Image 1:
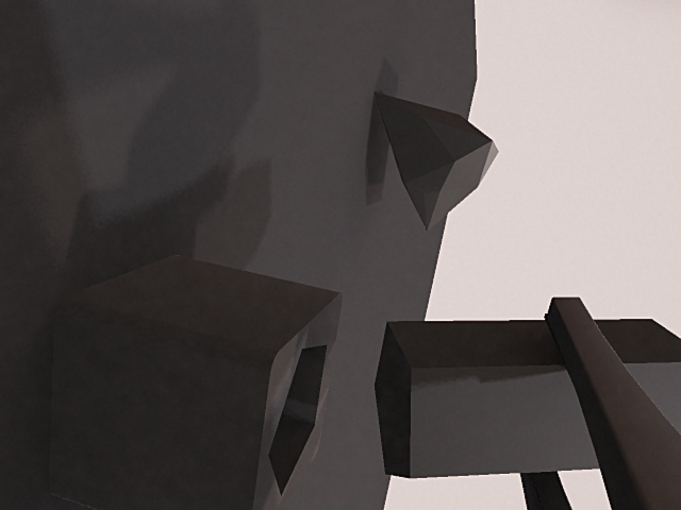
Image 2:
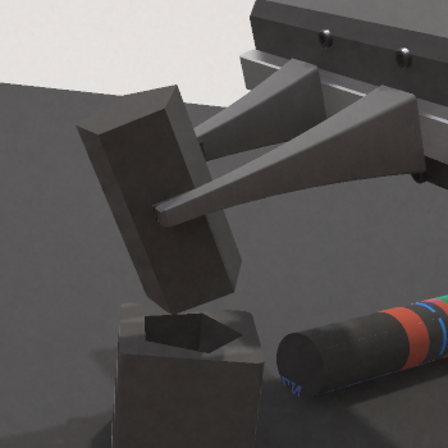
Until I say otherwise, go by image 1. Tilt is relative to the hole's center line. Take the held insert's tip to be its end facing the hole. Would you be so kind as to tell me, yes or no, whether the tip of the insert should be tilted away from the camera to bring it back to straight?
Yes

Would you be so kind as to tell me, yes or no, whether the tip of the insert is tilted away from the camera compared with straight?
No

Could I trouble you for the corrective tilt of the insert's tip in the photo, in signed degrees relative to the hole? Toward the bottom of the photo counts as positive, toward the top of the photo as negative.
-16.5°

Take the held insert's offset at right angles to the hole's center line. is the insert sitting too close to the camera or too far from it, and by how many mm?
too close to the camera, 3 mm

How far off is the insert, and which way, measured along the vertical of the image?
5 mm toward the top

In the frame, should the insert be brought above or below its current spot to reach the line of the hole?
Below
